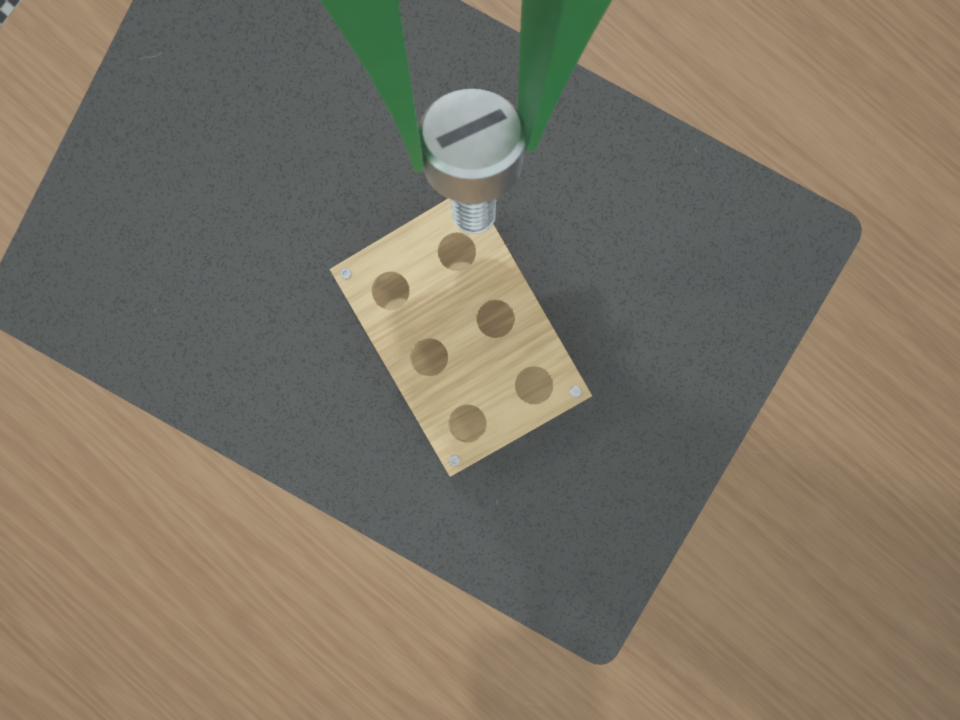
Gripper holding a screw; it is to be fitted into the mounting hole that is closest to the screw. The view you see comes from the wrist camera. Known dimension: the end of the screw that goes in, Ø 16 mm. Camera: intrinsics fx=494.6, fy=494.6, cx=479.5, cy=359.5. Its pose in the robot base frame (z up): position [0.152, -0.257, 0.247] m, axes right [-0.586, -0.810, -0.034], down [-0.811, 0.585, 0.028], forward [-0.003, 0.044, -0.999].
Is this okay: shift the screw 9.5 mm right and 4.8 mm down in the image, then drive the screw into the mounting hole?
No. That move goes the wrong way. Tilt the screw's tail end 18° down in the image, pivoting on its leading end. Move the screw 9.5 mm left and 4.8 mm down in the image. Then push it straight in.
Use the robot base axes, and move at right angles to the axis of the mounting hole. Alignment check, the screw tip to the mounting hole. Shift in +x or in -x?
+x
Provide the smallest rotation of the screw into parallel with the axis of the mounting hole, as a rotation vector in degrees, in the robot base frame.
[-12, -14, 0]
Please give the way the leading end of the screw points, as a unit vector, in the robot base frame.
[-0.24, 0.21, -0.95]
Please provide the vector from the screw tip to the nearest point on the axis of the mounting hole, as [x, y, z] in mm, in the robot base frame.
[1.7, 10.5, 0.0]
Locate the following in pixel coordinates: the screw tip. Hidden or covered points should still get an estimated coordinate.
x=473, y=216
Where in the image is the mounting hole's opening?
x=456, y=251
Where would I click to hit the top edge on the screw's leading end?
x=473, y=198
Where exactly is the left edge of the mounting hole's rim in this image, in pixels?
x=437, y=251
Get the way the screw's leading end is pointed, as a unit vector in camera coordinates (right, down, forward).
[0.00, 0.29, 0.96]
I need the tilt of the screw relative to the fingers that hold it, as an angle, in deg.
0°
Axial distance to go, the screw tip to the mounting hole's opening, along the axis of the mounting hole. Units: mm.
Unclear when looking along the axis: probably 27 to 51 mm. A side view would settle it.
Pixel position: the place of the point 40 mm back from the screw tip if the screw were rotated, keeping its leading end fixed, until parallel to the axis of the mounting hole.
x=467, y=178
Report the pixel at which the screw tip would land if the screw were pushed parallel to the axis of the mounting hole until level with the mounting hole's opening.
x=478, y=240
